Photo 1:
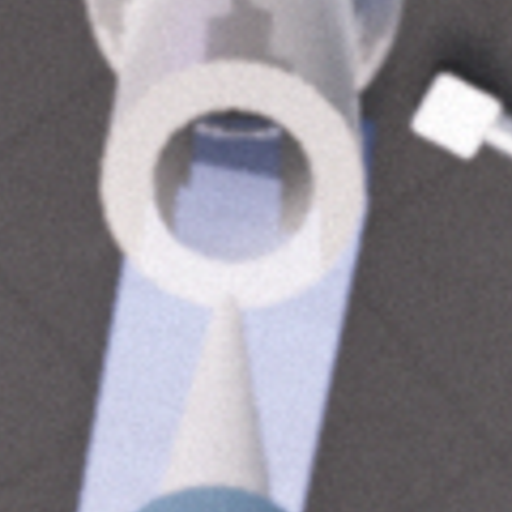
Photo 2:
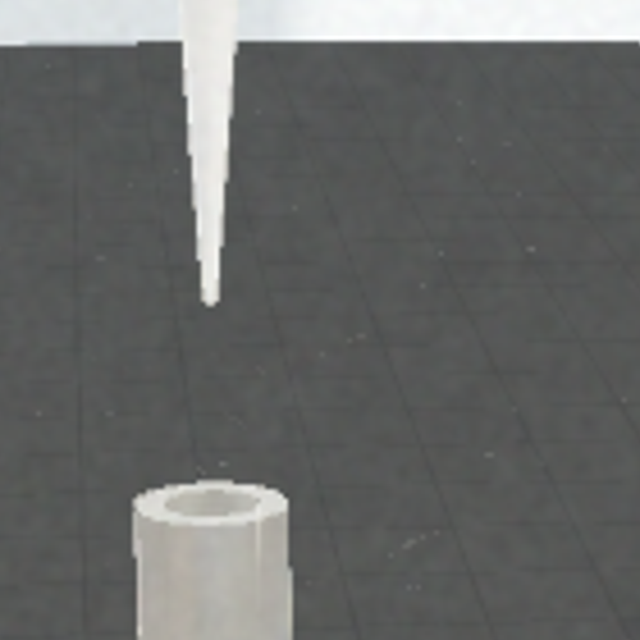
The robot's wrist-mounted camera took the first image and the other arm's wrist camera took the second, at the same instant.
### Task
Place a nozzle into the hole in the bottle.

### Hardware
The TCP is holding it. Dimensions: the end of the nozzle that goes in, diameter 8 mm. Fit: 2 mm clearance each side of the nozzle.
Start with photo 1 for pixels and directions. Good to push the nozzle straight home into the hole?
Yes. It's lined up and straight, so push it straight in.
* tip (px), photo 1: (228, 304)
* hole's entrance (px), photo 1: (233, 186)
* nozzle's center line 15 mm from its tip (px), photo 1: (223, 387)
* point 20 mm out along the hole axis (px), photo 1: (227, 277)
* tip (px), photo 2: (210, 301)
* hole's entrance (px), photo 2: (211, 503)
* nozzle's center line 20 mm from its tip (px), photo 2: (208, 136)
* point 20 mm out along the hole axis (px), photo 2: (209, 343)
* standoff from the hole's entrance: 25.0 mm
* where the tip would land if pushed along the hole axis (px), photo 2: (212, 503)
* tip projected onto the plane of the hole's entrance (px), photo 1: (235, 187)
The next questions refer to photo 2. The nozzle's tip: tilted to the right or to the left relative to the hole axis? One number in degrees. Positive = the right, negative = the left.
-0.1
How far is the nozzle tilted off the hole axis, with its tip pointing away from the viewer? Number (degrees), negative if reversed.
+0.1
